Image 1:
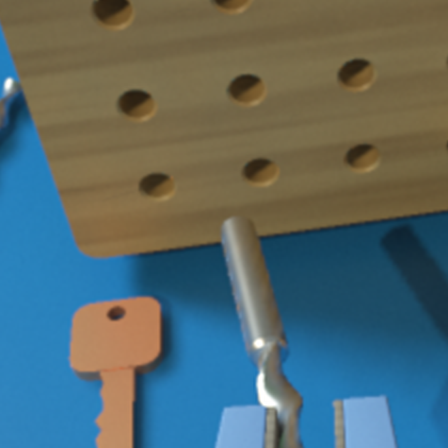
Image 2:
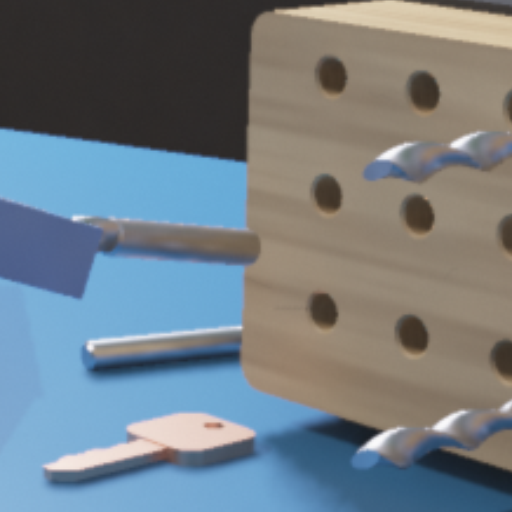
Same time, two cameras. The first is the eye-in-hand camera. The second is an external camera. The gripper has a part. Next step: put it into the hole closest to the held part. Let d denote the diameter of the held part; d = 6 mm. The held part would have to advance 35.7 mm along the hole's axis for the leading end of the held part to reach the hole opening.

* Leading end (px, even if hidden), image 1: (237, 229)
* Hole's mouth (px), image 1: (247, 90)
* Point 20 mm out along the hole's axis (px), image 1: (255, 158)
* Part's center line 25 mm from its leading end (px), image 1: (259, 316)
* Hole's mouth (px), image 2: (416, 216)
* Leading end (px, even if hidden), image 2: (248, 247)
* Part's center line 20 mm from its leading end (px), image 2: (169, 241)
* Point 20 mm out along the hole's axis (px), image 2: (335, 230)
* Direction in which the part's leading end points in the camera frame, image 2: [0.67, 0.08, 0.74]
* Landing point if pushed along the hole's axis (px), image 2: (397, 220)
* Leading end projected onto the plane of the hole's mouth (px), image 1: (225, 100)
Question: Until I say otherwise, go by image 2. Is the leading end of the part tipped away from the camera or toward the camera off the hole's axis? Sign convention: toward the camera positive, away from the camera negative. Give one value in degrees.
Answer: -9
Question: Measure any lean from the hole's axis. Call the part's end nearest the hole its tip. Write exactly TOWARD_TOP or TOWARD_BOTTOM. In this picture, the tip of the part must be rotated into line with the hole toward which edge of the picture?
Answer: TOWARD_TOP
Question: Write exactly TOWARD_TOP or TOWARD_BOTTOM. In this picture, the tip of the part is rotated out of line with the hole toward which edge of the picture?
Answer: TOWARD_BOTTOM
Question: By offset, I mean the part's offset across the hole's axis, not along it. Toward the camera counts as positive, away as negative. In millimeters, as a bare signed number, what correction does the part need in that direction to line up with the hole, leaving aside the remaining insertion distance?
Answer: 4.7
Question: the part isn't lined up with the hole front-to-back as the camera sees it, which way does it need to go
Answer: forward, toward the camera
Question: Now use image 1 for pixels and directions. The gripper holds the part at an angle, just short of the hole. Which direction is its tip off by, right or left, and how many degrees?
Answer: Left, 5 degrees
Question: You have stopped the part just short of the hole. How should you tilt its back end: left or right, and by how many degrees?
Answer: Left, 5°
